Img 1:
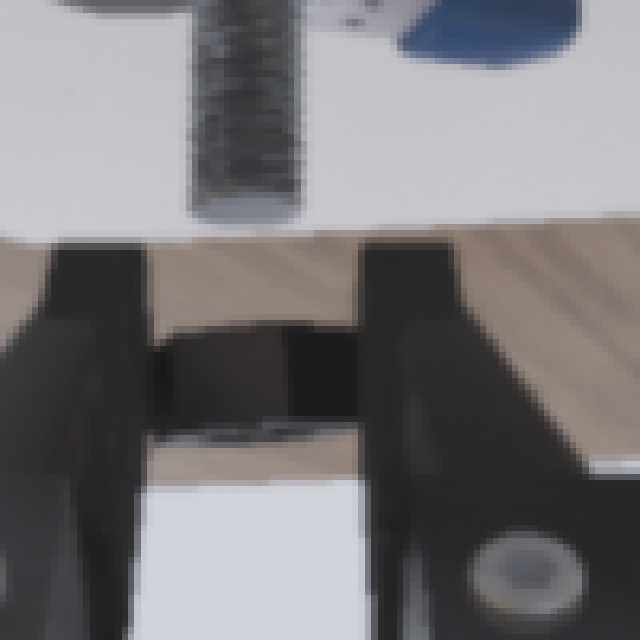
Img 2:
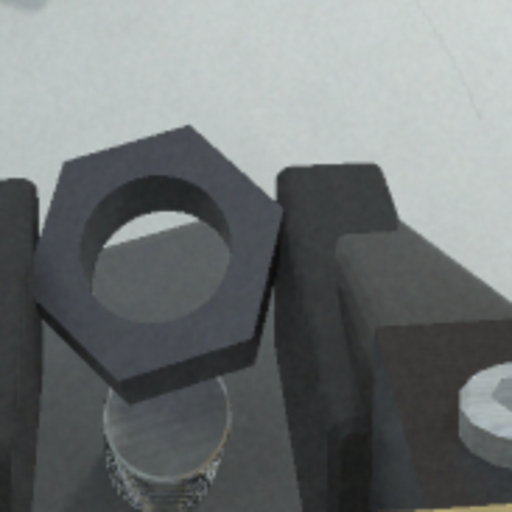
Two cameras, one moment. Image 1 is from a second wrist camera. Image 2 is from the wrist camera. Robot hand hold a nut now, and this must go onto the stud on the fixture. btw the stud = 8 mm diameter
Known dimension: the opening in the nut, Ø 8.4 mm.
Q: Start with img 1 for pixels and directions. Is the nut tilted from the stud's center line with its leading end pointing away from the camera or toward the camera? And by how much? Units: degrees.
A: toward, 3 degrees

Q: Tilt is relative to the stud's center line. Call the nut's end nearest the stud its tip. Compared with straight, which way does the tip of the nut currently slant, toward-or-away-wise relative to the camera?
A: Toward the camera

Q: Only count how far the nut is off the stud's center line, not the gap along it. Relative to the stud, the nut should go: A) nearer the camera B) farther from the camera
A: A

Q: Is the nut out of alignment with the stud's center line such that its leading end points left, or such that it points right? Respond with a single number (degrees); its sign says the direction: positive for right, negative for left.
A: -5

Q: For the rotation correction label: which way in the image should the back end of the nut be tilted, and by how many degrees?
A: Left, 5°
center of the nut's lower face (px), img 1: [249, 337]
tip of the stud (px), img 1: [245, 213]
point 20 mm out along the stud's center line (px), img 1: [245, 523]
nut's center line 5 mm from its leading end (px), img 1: [255, 410]
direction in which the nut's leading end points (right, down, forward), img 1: [-0.09, -0.96, 0.25]
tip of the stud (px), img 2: [167, 414]
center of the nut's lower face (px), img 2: [164, 280]
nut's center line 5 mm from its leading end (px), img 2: [157, 256]
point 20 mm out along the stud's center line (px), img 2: [173, 355]
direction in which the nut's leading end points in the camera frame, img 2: [-0.04, 0.49, 0.87]
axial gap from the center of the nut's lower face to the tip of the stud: 7 mm
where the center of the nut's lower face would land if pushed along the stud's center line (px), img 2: [162, 303]
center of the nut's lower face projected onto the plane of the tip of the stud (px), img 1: [250, 240]
